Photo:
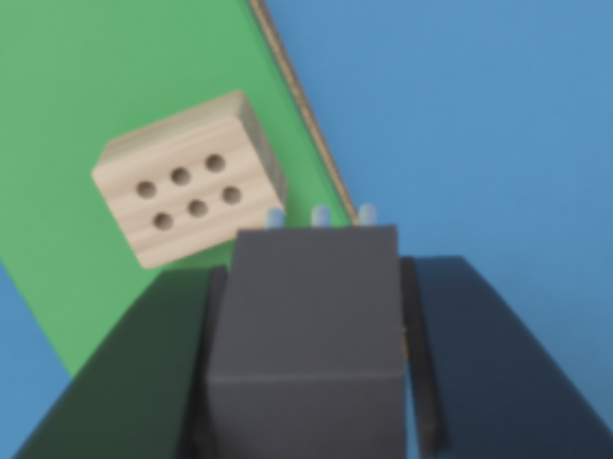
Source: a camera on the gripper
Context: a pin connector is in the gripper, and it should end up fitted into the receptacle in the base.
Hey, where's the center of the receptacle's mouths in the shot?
(189, 194)

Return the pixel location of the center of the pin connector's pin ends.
(322, 234)

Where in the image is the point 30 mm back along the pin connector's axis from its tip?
(312, 391)

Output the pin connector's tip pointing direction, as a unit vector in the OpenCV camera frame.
[-0.02, -0.42, 0.91]

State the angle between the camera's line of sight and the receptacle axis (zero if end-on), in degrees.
26.0 degrees

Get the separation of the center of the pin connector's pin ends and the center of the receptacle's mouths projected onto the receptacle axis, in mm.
29 mm

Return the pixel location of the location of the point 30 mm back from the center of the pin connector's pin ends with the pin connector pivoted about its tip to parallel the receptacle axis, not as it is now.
(310, 387)

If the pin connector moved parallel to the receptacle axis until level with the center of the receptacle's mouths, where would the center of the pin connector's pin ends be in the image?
(330, 136)

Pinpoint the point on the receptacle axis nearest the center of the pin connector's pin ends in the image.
(155, 300)

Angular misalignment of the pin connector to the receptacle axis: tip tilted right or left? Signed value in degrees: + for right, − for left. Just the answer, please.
-0.4

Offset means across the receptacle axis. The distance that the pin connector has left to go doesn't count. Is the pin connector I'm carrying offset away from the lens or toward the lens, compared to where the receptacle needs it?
It's offset toward the lens.

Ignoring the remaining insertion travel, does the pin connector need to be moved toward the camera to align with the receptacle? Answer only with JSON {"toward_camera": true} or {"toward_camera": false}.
{"toward_camera": false}

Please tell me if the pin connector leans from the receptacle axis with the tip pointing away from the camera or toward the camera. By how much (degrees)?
toward, 0.7 degrees

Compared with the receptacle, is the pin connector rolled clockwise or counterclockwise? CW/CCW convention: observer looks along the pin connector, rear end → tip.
clockwise
